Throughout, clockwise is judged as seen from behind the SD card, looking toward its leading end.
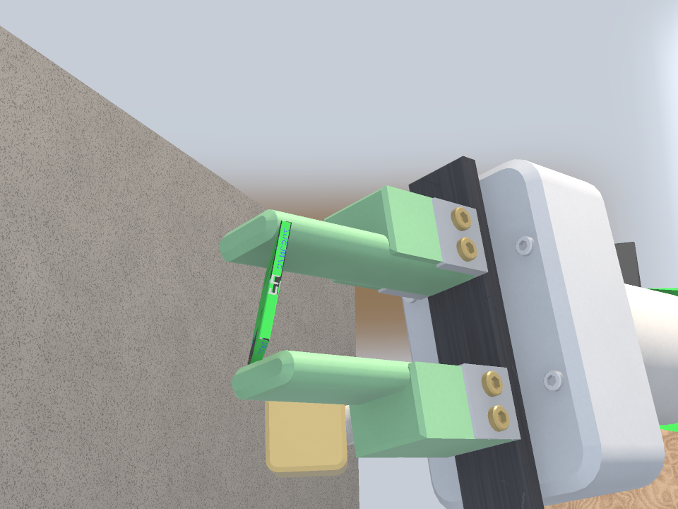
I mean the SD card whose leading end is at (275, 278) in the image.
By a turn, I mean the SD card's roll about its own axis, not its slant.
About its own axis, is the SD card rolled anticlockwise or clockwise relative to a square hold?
Anticlockwise
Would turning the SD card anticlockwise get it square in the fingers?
No
